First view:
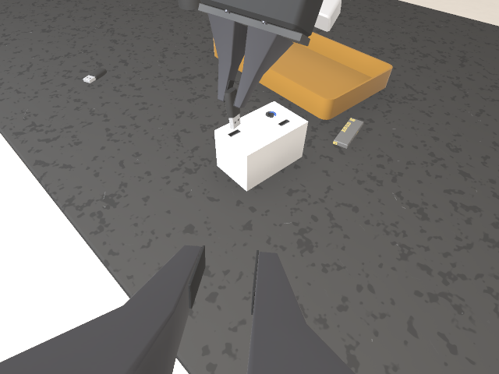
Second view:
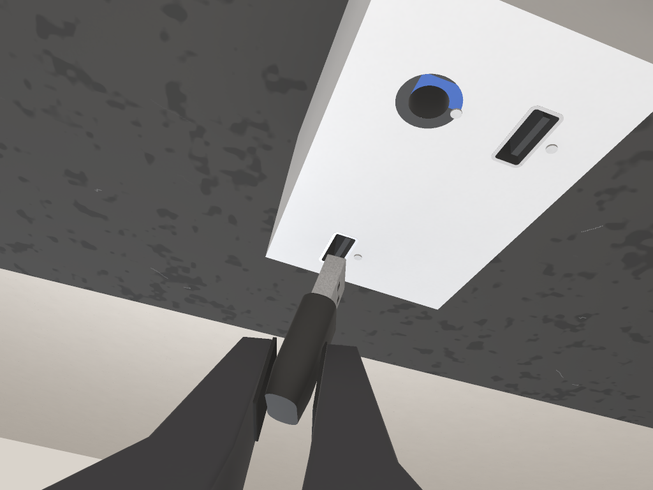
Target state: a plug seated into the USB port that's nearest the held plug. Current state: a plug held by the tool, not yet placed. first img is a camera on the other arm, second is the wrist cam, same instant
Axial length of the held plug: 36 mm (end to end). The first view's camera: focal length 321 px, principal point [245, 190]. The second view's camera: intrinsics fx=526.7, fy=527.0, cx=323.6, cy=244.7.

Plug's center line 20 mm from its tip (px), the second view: [308, 343]

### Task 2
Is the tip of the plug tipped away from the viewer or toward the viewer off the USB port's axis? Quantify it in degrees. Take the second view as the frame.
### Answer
Away, 3 deg

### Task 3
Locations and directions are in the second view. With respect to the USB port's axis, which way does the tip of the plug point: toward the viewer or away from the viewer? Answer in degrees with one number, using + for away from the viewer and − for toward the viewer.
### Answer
3
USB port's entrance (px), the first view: [234, 133]
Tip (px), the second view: [336, 271]
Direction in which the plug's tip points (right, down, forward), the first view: [0.11, 0.77, 0.63]
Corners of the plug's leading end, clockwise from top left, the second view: [327, 253], [346, 258], [344, 288], [327, 284]
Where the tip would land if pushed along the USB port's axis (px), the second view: [340, 246]

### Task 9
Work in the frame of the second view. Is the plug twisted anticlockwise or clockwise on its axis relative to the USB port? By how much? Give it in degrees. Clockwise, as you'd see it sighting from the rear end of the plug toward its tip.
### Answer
Anticlockwise, 18 deg

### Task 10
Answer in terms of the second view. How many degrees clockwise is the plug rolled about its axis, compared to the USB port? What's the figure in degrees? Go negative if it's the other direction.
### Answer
-18

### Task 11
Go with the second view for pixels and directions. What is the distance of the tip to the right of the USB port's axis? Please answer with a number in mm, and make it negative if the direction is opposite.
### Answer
0

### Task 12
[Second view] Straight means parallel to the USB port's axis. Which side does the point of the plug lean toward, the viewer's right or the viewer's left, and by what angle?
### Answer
The viewer's right, 10°

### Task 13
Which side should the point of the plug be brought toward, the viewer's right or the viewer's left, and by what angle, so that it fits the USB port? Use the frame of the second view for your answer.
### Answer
The viewer's left, 10°

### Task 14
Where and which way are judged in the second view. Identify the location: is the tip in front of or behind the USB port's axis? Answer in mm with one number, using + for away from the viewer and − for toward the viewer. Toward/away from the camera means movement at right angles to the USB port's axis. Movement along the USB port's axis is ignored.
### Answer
-2
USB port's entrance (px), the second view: [338, 250]
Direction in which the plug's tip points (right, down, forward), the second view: [0.32, -0.73, 0.61]
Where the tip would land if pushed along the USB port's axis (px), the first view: [235, 132]
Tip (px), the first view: [235, 126]
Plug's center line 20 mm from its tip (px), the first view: [232, 106]
